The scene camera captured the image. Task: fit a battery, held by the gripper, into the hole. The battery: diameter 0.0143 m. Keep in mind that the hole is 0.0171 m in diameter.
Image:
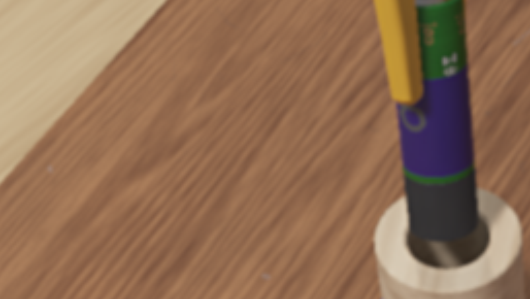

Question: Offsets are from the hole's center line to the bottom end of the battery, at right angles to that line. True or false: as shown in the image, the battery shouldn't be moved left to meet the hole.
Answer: True
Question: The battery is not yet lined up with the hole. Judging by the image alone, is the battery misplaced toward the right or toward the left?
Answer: Toward the left
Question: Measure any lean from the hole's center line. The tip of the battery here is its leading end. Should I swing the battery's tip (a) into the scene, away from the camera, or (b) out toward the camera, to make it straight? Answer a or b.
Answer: a
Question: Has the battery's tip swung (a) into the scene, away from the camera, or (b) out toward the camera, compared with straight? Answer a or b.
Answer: b
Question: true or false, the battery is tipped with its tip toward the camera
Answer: true
